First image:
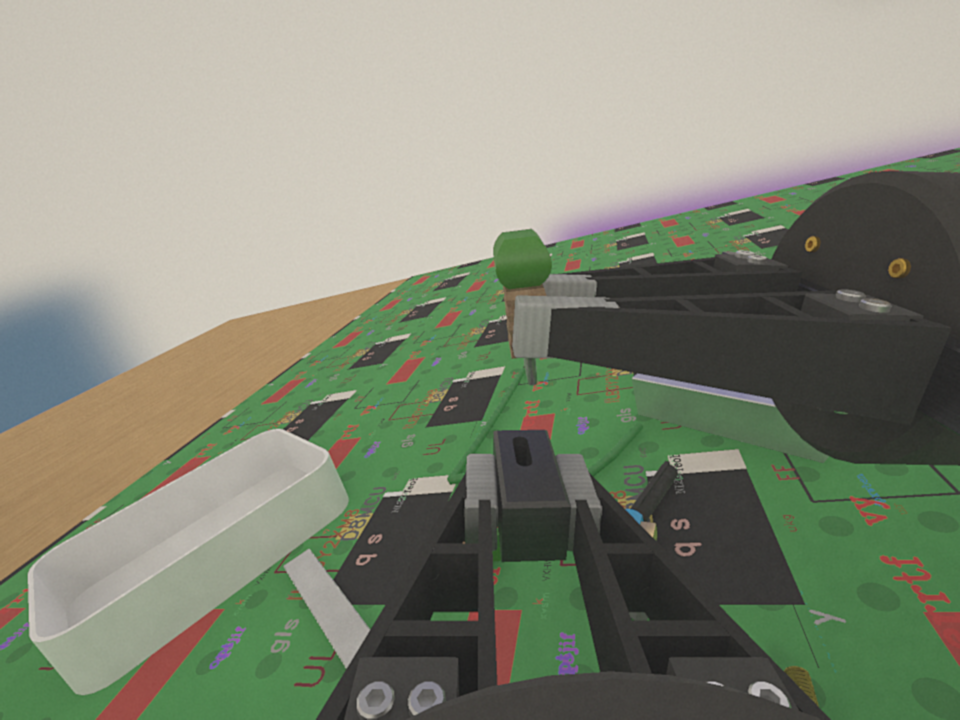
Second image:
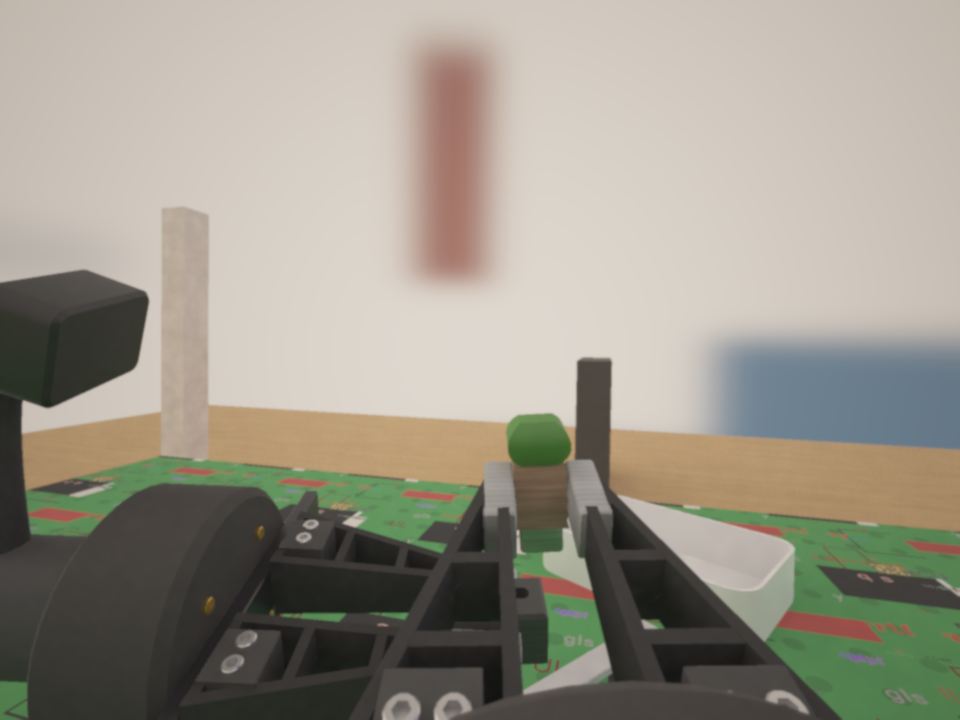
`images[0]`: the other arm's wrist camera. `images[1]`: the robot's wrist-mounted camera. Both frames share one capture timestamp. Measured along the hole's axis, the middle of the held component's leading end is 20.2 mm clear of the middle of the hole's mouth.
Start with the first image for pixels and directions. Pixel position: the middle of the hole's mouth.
[522, 450]
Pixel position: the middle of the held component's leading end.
[530, 375]
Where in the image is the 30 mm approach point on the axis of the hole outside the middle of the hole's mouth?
[525, 362]
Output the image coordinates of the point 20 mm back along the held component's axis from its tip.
[525, 316]
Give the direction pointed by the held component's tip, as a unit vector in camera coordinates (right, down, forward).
[0.12, 0.90, 0.41]
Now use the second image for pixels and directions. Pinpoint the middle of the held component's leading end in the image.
[541, 550]
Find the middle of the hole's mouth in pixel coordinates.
[505, 593]
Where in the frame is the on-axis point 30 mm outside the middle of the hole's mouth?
[504, 518]
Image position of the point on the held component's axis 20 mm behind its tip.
[539, 492]
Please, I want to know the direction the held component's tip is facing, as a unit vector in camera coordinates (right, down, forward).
[0.06, 0.98, 0.17]
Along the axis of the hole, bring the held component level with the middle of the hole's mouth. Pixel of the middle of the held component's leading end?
[541, 600]
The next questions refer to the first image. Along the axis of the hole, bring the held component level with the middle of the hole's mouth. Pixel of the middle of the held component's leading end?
[528, 430]
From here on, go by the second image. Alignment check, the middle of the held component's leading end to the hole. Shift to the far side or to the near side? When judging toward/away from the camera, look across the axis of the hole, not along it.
Far side
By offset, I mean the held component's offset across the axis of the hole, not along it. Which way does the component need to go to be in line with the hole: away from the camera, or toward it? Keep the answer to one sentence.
It needs to go away from the camera.
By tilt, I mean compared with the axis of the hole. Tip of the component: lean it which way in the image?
Left
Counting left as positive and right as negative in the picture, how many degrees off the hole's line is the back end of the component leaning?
2.4°
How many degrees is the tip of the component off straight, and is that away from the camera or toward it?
6.9°, toward the camera
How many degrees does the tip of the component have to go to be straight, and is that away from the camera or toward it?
6.9°, away from the camera
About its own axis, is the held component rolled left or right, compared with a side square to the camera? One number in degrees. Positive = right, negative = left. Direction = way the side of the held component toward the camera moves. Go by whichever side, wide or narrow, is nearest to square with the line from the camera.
4.7
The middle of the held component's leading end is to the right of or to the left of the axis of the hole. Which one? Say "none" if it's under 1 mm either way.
Right
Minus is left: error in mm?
12.0 mm
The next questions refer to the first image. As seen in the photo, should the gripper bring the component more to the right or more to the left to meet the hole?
It should bring it more to the left.
